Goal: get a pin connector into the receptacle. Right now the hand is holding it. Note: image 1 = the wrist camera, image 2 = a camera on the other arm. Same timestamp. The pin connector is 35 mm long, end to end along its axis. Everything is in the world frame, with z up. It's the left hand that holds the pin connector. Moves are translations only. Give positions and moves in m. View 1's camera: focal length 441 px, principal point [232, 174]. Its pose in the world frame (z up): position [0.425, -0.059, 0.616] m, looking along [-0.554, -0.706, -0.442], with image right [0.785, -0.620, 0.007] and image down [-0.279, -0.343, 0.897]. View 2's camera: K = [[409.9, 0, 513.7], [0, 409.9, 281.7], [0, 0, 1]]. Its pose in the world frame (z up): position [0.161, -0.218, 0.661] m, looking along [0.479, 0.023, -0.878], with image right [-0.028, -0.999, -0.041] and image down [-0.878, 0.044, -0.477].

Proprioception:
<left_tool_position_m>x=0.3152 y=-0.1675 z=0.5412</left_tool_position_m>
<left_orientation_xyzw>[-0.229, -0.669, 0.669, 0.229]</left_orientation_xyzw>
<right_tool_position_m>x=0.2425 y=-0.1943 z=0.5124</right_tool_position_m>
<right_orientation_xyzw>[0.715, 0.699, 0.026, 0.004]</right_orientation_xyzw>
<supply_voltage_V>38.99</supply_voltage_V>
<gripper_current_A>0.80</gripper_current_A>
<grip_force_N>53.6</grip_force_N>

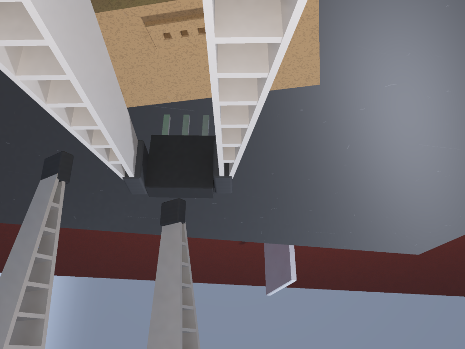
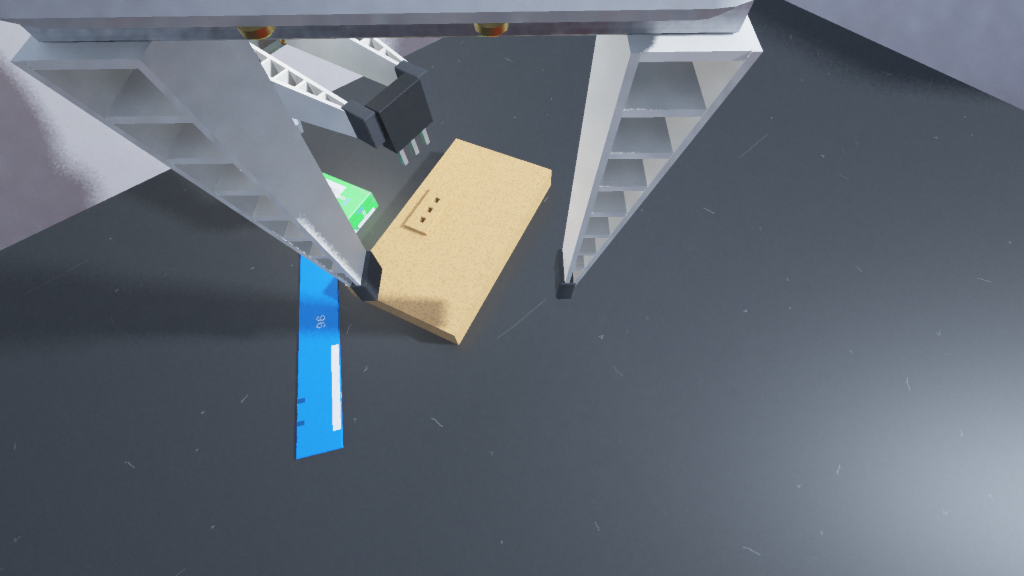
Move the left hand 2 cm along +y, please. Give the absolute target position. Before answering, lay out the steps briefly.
Now at x=0.3152 y=-0.1675 z=0.5412
Move by x=0.0000 y=0.0200 z=0.0000
x: 0.3152 + 0.0000 = 0.3152
y: -0.1675 + 0.0200 = -0.1475
z: 0.5412 + 0.0000 = 0.5412
So: x=0.3152 y=-0.1475 z=0.5412
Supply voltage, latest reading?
38.99 V
